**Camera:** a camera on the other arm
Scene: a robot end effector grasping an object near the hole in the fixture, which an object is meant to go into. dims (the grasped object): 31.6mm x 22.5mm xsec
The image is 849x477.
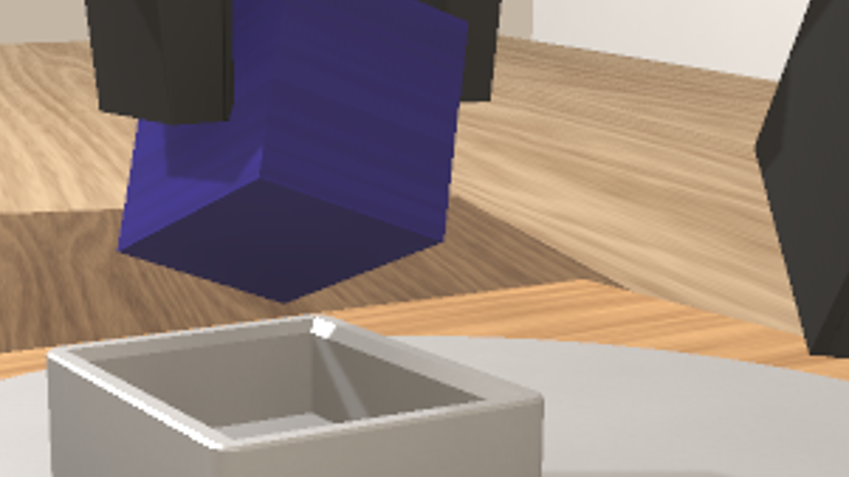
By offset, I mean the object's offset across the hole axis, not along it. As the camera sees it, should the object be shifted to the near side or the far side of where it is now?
the near side
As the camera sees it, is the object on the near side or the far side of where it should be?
the far side
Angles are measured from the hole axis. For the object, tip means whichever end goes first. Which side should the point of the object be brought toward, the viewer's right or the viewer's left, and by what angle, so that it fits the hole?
The viewer's right, 8°
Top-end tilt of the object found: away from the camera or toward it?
The top end is tilted 30° away from the camera.
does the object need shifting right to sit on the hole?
yes
